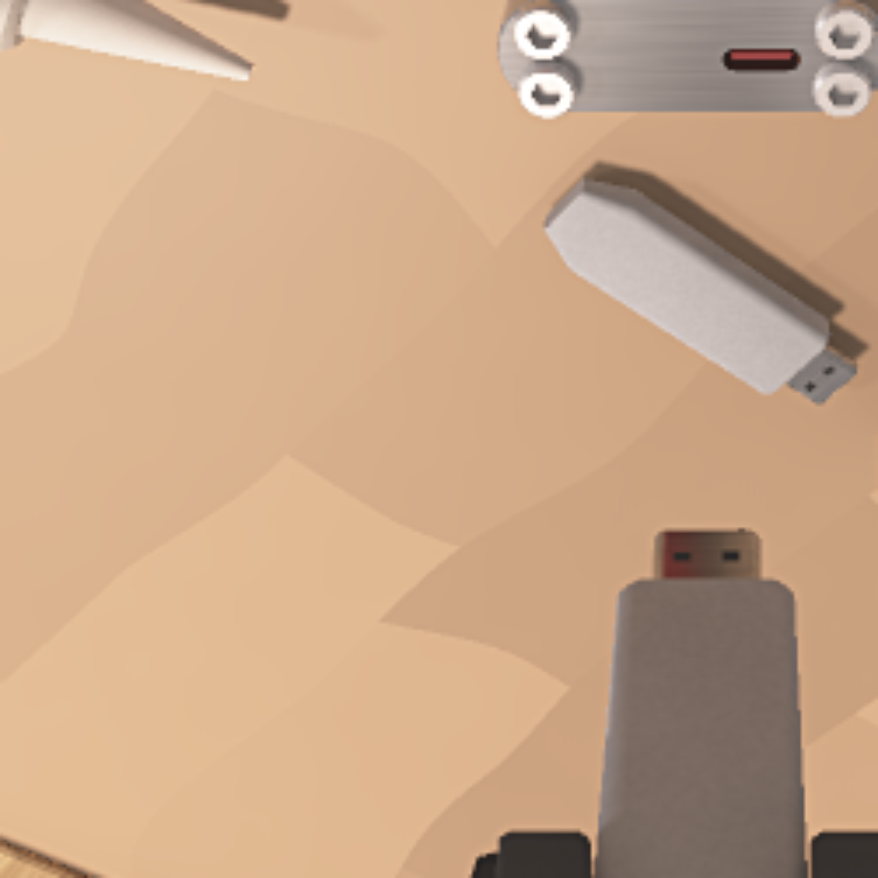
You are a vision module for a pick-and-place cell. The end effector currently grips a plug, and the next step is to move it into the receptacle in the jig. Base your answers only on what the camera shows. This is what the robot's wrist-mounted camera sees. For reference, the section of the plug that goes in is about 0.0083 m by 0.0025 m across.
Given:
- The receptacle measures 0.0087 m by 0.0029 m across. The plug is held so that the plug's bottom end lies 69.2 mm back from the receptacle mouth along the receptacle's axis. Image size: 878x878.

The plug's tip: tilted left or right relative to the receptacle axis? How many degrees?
0 degrees
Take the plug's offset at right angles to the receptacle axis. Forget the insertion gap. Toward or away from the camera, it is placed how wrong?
Too far away from the camera
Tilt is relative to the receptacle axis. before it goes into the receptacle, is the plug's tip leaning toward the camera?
no
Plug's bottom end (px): (707, 539)
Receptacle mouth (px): (761, 59)
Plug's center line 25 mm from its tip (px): (702, 801)
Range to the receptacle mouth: 19.2 cm
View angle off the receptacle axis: 31 degrees
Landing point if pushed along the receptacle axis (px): (718, 73)
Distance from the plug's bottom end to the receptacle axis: 5.1 mm
